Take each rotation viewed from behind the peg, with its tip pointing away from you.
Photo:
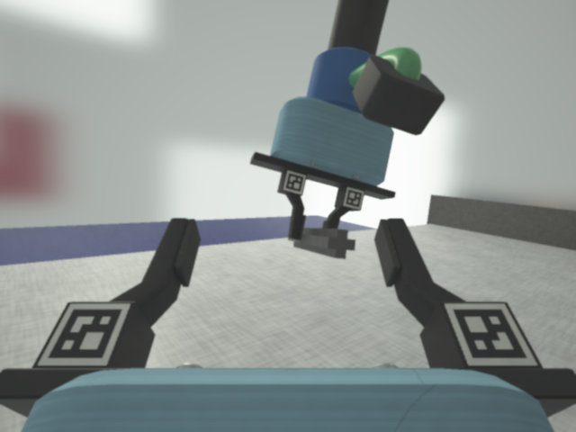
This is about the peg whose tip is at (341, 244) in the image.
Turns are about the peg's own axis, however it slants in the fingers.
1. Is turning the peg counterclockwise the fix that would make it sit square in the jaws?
yes
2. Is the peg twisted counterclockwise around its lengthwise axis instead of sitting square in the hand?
no
